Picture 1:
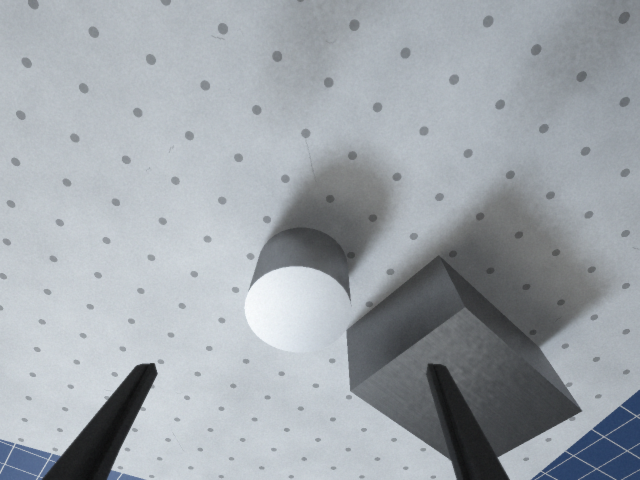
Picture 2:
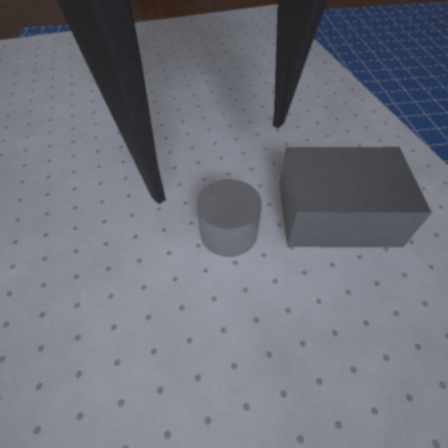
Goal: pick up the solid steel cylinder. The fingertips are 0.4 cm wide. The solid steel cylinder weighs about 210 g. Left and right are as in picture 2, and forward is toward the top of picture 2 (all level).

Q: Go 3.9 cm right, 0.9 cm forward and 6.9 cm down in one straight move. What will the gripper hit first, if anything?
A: The solid steel block
